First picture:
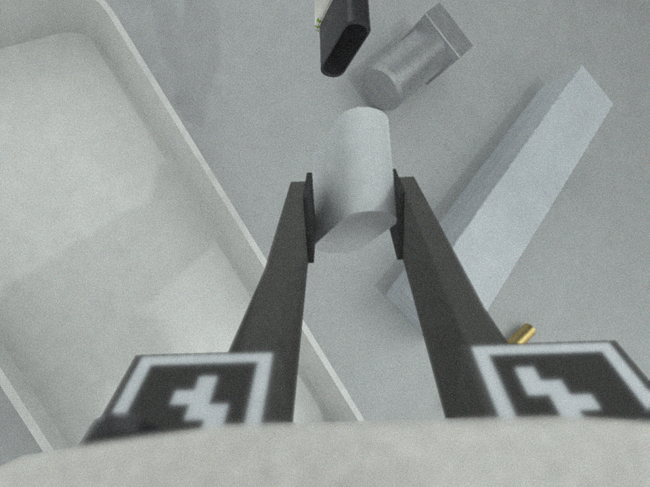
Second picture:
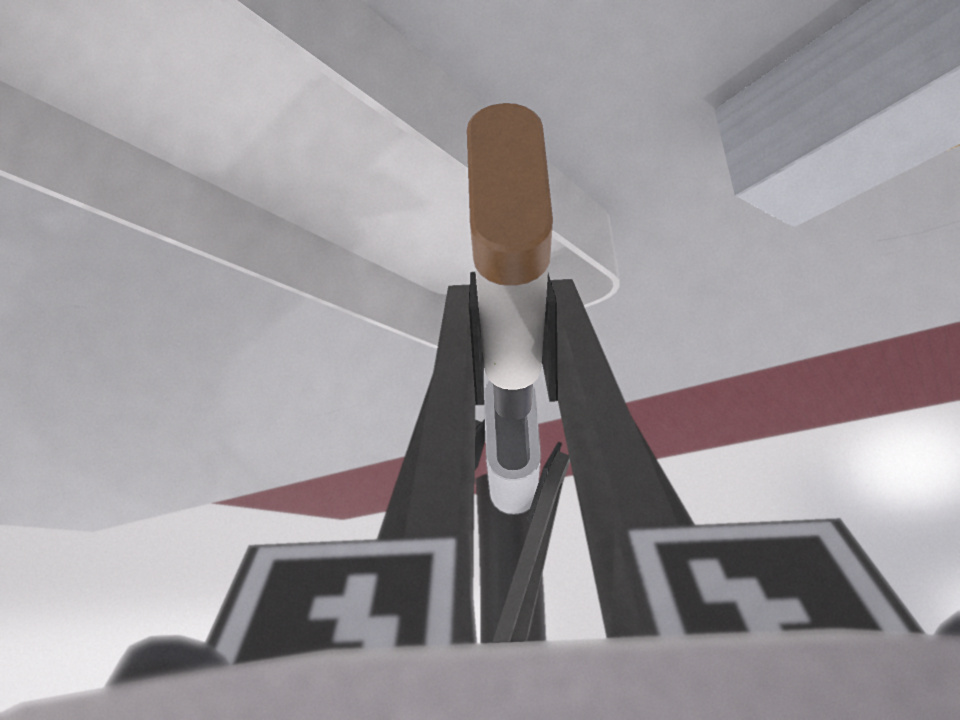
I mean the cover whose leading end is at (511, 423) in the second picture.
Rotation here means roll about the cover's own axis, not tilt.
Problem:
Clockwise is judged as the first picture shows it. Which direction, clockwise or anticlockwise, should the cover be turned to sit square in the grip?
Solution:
Anticlockwise
